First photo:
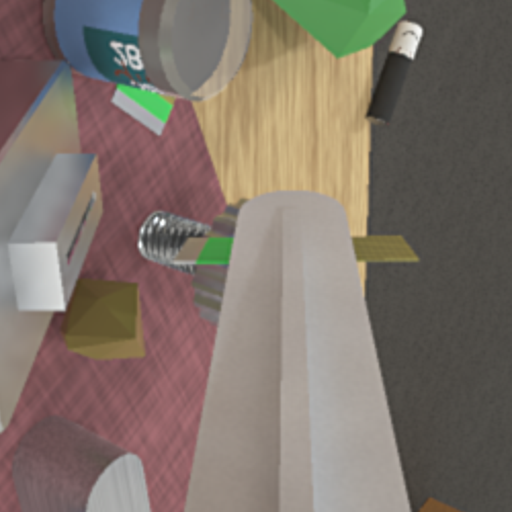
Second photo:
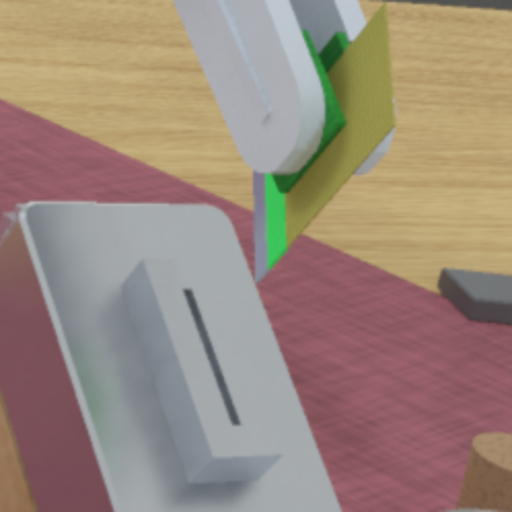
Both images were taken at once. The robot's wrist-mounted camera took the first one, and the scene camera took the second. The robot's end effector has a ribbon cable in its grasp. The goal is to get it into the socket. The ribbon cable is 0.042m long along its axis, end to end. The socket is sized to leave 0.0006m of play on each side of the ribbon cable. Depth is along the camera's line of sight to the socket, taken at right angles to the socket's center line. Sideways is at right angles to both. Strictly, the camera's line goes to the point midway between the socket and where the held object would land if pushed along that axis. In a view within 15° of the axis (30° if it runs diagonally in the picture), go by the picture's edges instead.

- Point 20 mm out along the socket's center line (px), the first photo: (182, 224)
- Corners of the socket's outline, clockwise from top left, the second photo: (183, 288), (192, 287), (242, 423), (233, 423)
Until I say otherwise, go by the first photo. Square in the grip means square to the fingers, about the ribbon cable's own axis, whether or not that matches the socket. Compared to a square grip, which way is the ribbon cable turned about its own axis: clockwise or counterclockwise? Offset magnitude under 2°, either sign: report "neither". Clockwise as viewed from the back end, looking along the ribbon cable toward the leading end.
Clockwise
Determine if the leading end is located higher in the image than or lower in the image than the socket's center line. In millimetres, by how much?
5 mm lower
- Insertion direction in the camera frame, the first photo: [-1.00, 0.02, 0.05]
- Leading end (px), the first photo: (181, 249)
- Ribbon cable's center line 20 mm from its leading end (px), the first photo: (289, 248)
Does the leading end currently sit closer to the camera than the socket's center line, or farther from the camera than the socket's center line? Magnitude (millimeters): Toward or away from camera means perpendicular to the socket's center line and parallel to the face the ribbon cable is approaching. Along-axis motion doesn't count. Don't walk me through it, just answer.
11 mm closer
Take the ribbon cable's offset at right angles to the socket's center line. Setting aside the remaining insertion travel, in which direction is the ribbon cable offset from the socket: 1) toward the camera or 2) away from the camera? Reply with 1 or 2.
1
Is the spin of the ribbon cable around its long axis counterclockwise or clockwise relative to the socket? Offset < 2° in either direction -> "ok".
Clockwise
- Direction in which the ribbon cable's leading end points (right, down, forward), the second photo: [-0.39, 0.55, 0.74]
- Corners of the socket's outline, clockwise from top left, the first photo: (94, 191), (95, 198), (68, 263), (67, 255)
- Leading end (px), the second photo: (255, 221)
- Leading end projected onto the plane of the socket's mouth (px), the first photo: (68, 251)
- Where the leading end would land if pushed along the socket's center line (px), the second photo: (195, 292)
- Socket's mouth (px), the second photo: (212, 354)
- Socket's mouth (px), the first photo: (82, 225)
